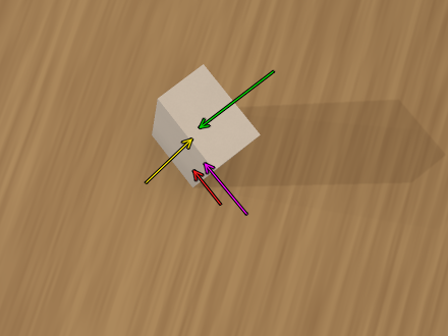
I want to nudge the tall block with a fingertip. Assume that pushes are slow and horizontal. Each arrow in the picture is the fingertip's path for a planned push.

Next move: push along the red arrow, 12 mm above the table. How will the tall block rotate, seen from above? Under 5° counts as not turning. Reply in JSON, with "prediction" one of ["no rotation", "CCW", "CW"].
{"prediction": "CW"}
